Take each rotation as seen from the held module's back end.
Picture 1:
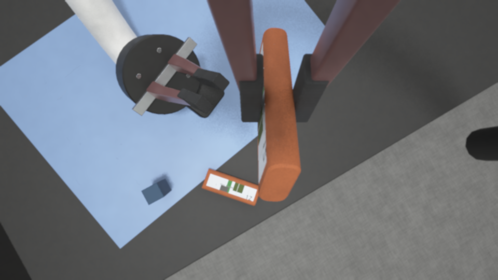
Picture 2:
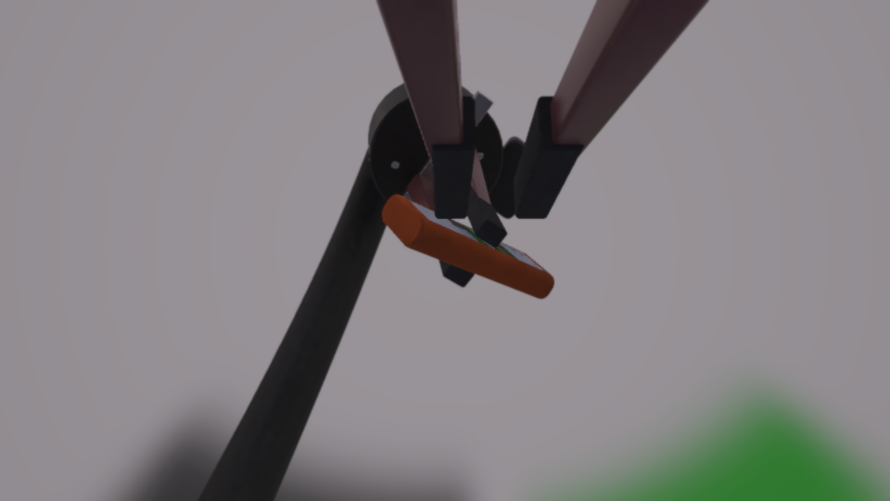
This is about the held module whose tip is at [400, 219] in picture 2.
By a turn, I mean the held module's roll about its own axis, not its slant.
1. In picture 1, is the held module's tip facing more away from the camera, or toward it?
away
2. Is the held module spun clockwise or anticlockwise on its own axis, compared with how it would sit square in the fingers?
clockwise
